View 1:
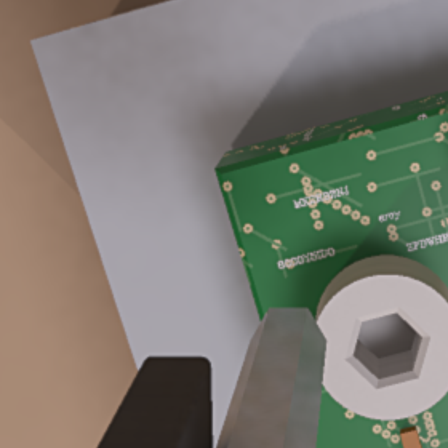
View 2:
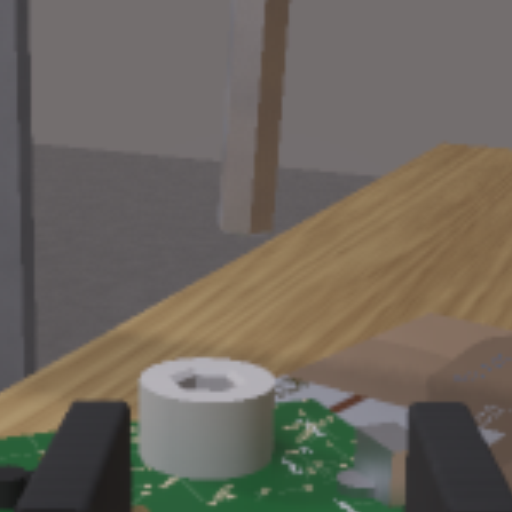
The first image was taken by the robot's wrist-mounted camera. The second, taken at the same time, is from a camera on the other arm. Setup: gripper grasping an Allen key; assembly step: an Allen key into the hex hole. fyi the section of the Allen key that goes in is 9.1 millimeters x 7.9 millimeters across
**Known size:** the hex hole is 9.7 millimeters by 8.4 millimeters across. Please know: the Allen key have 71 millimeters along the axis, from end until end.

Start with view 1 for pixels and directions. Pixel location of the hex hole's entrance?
(387, 348)
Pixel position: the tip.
(289, 339)
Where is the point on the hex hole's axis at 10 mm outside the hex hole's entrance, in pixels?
(388, 370)
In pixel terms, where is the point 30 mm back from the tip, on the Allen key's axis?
(273, 412)
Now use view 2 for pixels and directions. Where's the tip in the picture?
(244, 230)
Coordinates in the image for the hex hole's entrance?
(207, 379)
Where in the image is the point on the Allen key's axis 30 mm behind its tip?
(258, 31)
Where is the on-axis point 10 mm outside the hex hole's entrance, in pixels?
(209, 314)
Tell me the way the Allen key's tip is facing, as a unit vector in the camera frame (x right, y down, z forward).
[-0.07, 0.95, 0.31]
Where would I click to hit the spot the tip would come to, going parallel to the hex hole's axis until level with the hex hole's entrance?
(240, 353)
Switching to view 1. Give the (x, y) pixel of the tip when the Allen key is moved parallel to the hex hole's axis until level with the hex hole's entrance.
(297, 298)
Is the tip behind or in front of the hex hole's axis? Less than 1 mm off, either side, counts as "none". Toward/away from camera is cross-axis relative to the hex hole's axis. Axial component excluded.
In front
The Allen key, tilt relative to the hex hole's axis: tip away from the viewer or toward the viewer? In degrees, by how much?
Away, 2°
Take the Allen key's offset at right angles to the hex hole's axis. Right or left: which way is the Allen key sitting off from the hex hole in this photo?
left
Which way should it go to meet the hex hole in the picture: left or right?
Right
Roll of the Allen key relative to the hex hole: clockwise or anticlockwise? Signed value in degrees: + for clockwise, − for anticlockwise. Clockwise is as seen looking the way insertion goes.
16
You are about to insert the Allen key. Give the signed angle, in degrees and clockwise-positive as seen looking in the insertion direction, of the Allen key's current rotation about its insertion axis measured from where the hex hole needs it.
+16°
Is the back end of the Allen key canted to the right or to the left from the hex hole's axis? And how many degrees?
0°
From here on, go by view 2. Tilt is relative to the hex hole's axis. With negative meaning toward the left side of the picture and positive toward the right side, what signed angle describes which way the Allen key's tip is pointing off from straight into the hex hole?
-2°
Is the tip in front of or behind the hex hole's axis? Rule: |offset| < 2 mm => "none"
Behind
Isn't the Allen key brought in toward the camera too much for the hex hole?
No
